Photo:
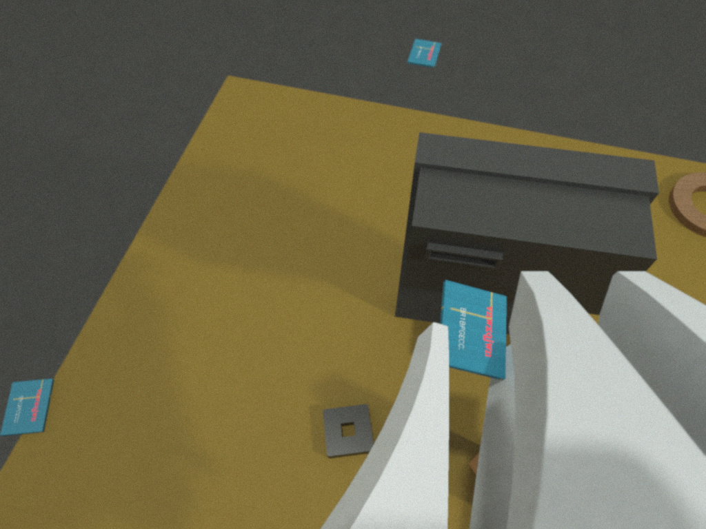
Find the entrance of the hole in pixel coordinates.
(462, 259)
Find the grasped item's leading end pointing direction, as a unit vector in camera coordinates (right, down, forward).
[0.15, -0.85, 0.50]
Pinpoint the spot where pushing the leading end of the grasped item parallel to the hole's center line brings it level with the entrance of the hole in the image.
(478, 244)
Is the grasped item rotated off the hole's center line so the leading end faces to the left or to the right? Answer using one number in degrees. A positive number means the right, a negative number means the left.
-1
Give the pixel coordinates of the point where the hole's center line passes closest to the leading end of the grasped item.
(459, 302)
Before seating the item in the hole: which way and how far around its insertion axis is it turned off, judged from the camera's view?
clockwise 15°
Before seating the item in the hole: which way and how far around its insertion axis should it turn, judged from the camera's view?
counterclockwise 15°
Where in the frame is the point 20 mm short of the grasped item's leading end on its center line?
(472, 339)
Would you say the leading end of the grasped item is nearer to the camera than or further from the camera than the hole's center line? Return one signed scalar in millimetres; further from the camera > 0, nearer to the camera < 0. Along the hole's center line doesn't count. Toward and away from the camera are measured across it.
-11.4
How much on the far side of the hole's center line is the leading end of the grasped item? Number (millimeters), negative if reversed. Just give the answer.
-11.4
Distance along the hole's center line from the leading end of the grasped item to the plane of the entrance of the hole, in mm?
19.6 mm
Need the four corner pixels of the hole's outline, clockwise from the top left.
(430, 252), (496, 261), (494, 266), (429, 257)
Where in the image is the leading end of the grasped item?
(475, 289)
